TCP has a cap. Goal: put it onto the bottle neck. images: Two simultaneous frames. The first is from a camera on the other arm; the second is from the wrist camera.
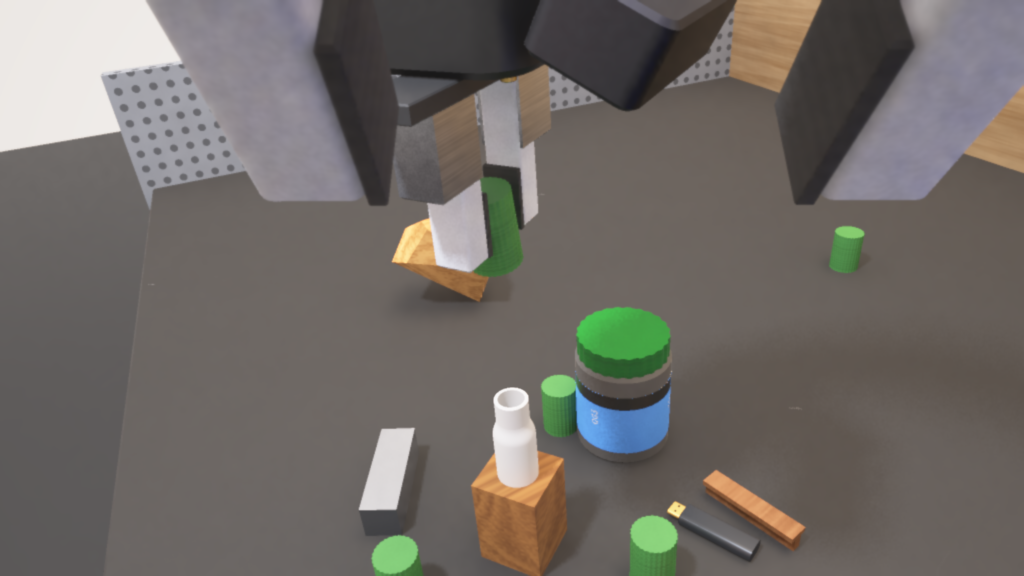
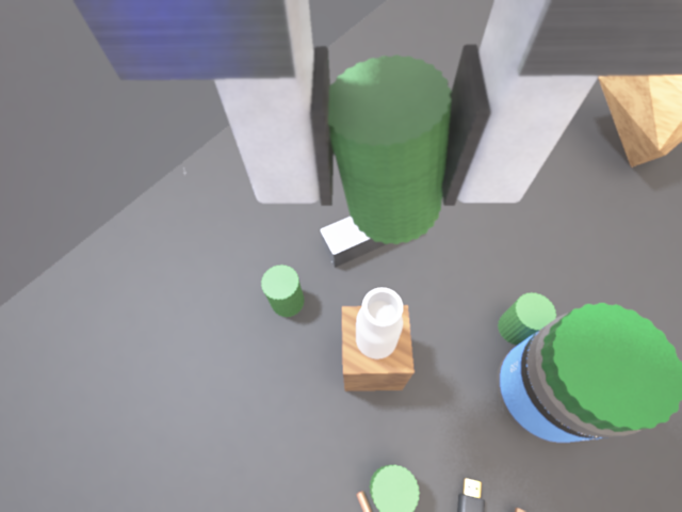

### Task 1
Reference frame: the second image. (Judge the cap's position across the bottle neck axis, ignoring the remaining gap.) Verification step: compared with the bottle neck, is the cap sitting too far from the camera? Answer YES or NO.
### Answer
NO
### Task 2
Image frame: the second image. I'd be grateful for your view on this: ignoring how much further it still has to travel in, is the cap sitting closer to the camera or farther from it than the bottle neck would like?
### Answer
closer
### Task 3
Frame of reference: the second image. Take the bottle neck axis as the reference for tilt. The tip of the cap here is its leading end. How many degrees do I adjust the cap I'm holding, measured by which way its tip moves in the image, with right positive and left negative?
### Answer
-7.9°
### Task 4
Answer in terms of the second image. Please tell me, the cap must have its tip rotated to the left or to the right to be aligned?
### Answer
To the left.
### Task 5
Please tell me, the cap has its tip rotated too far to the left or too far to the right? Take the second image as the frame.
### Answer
Too far to the right.
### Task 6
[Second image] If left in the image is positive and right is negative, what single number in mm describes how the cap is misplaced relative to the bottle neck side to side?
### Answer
+2 mm
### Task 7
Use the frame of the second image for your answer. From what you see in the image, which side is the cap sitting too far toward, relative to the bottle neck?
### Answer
The left
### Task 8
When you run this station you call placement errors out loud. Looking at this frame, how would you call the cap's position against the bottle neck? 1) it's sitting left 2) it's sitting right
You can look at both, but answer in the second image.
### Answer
1
